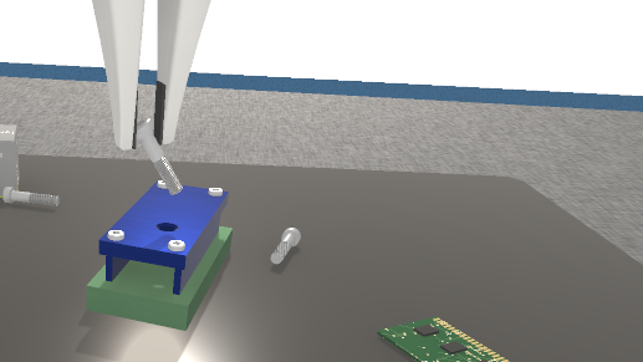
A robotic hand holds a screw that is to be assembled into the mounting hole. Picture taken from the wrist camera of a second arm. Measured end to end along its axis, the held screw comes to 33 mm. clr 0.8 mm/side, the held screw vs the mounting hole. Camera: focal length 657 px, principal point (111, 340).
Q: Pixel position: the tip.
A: (176, 190)

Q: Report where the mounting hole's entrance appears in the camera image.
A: (167, 227)

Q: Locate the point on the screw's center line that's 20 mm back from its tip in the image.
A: (154, 151)

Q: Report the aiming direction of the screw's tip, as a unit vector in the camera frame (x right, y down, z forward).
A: [0.51, 0.70, 0.50]

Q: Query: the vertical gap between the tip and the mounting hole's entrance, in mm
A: 15

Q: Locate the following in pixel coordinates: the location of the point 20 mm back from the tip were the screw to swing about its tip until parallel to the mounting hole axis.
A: (180, 143)

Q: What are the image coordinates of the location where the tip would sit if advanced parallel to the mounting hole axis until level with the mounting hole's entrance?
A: (174, 222)

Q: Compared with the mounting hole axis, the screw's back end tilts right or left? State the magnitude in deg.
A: 32 degrees left

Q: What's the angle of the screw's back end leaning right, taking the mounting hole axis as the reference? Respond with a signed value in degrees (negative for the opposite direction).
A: -32

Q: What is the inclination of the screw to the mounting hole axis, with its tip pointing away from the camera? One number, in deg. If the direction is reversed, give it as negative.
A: 7

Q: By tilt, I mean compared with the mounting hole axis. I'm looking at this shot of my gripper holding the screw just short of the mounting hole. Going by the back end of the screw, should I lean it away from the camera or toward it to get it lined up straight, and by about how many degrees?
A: Away from the camera, 7°

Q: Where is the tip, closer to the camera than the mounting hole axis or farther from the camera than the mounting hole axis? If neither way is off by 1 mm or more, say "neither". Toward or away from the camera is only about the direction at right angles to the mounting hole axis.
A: farther

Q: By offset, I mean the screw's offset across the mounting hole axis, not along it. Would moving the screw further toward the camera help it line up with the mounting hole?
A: Yes
